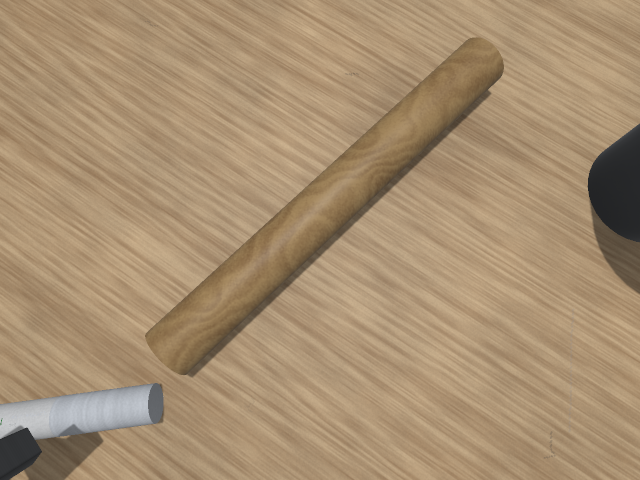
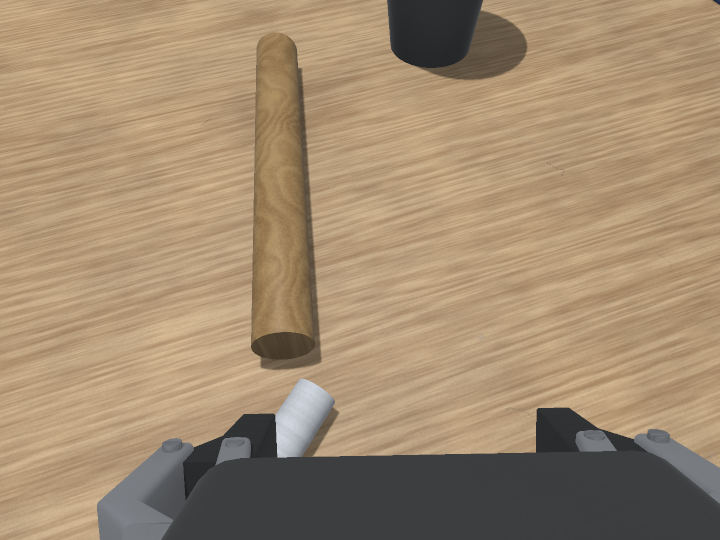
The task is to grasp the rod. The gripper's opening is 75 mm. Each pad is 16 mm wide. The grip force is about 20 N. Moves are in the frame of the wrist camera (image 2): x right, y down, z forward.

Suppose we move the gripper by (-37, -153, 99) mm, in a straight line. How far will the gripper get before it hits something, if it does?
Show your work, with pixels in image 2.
Path of the gripper's tip: (405, 436) to (312, 55)
Height above the table: 43 mm to 46 mm
Nothing is in the way.
Answer: All the way

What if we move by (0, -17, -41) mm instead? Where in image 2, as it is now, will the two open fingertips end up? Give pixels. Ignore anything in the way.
(243, 425) and (607, 418)

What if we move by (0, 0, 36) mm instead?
(293, 405) and (500, 400)

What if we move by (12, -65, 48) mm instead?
(328, 228) and (522, 223)

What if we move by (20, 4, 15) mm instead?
(346, 436) and (582, 431)

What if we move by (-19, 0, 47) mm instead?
(248, 397) and (442, 393)

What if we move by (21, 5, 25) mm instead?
(351, 429) and (571, 425)

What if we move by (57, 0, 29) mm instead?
(452, 410) and (668, 405)

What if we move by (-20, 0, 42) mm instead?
(242, 400) and (442, 396)
